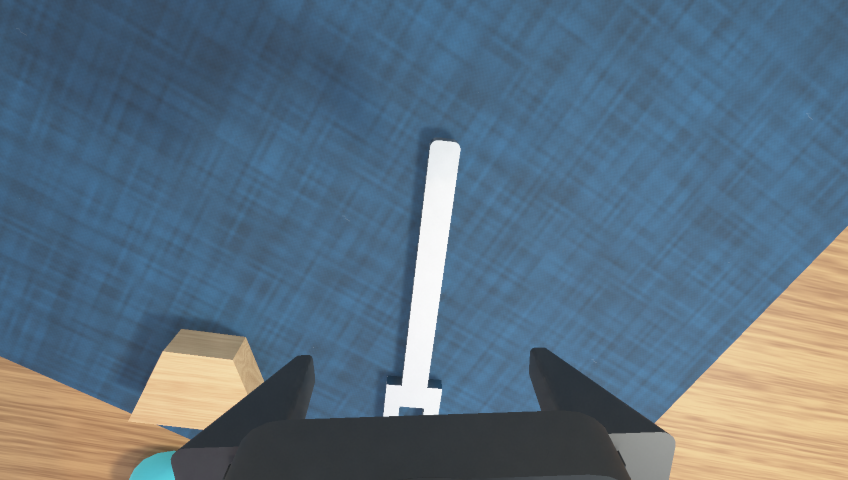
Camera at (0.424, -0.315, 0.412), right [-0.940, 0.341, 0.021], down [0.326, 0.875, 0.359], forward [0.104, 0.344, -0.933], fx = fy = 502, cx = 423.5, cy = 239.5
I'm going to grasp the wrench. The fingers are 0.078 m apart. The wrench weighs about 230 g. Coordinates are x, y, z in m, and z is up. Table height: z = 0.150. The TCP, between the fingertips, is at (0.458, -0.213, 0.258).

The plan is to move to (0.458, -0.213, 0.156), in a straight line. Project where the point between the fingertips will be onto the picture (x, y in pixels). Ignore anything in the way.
(418, 255)

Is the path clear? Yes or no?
Yes

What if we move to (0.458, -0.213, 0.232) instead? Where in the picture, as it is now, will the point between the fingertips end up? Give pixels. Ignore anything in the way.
(420, 326)

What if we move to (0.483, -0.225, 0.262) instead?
(345, 365)
